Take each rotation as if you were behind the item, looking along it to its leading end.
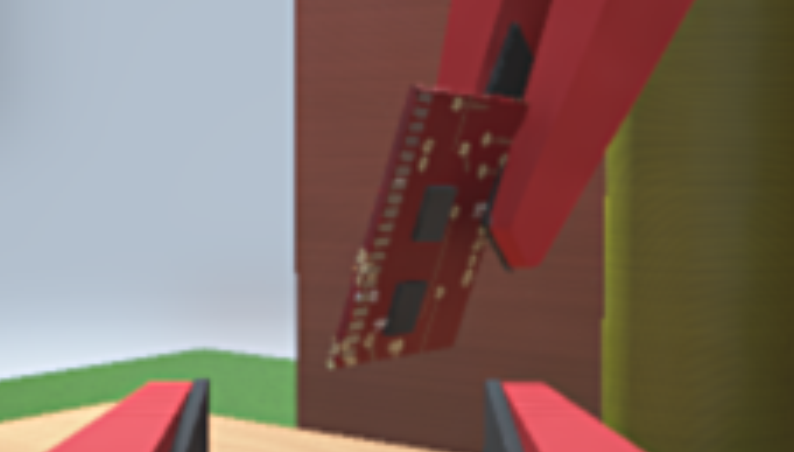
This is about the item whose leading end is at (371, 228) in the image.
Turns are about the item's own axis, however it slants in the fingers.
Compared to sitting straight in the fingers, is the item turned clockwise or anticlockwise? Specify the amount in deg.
18 degrees anticlockwise
